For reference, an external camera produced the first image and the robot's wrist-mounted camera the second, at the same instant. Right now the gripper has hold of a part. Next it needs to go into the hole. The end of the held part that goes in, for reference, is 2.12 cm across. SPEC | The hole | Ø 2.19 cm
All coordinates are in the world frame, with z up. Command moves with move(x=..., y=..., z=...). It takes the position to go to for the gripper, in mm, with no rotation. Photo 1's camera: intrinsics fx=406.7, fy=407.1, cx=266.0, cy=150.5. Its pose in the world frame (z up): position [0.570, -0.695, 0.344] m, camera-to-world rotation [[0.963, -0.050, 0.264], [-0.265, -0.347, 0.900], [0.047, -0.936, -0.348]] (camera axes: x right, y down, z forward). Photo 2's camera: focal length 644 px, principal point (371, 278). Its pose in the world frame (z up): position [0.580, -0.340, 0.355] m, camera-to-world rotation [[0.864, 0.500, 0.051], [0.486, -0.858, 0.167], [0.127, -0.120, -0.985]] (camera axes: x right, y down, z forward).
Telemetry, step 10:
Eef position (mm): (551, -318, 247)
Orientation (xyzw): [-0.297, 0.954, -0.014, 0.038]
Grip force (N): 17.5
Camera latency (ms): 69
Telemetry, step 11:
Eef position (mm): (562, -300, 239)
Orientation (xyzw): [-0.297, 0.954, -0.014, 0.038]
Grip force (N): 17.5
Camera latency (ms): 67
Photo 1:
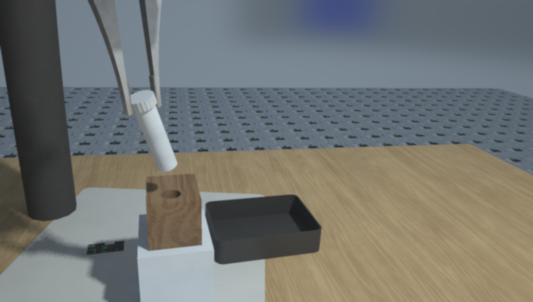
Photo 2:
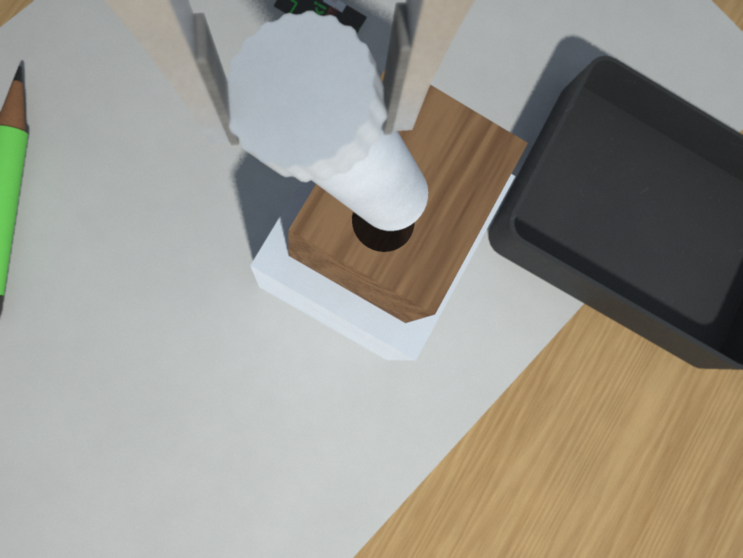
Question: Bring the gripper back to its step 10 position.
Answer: move(x=551, y=-318, z=247)

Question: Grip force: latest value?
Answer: 17.5 N

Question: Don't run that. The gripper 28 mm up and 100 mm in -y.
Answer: move(x=562, y=-400, z=267)
